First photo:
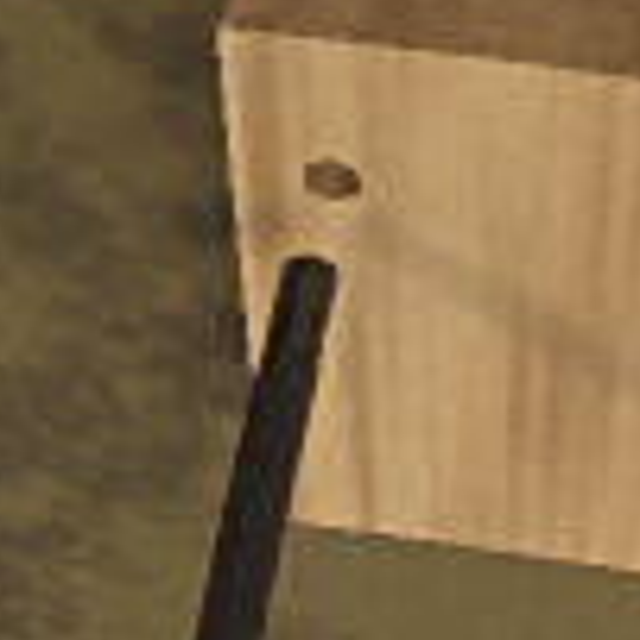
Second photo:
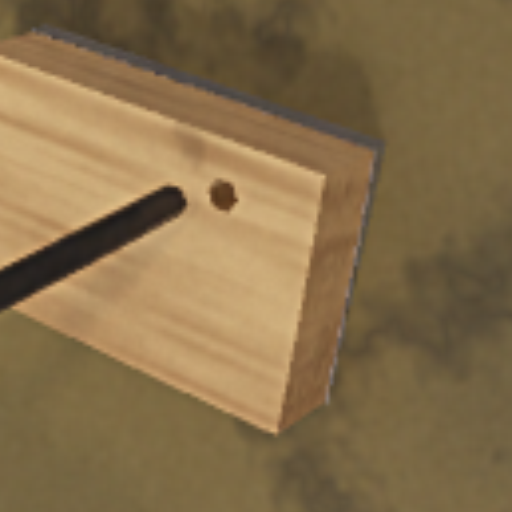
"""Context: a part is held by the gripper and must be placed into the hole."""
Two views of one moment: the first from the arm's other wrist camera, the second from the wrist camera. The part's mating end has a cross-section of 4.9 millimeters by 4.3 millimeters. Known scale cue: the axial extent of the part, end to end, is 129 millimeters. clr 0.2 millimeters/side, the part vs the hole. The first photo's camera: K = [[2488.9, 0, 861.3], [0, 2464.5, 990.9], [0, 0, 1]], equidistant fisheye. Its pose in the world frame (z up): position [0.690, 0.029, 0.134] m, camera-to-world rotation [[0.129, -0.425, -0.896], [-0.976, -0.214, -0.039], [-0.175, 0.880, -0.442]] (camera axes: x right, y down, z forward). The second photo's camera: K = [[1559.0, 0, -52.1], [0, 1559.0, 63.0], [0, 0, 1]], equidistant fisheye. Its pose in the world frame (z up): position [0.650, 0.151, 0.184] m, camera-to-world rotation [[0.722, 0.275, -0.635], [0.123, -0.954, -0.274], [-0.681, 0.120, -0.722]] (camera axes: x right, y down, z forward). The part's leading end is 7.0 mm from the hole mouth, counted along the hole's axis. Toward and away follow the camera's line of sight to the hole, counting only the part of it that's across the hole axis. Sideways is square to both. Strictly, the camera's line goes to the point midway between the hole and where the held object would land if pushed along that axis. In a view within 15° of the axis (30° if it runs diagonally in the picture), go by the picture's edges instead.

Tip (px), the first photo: (311, 270)
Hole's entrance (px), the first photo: (331, 179)
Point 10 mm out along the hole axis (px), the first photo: (302, 269)
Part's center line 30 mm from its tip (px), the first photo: (242, 572)
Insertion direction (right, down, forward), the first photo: [0.11, -0.89, 0.44]
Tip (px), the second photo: (175, 199)
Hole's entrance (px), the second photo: (222, 195)
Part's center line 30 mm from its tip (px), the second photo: (36, 271)
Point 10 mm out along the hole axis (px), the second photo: (182, 213)
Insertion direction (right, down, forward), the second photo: [0.69, -0.19, 0.70]
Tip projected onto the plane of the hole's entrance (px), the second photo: (203, 187)
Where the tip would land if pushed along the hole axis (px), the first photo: (332, 208)
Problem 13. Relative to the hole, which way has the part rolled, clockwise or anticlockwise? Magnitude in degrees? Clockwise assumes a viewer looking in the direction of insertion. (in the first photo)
Unclear from this view: somewhere between 22° clockwise and 7° anticlockwise. I'd look again from closer, or from another side.
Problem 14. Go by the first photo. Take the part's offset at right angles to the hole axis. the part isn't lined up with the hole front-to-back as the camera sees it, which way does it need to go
forward, toward the camera
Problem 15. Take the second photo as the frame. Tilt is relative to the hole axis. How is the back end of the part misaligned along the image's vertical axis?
Tilted down
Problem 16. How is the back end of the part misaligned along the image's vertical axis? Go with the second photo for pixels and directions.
Tilted down
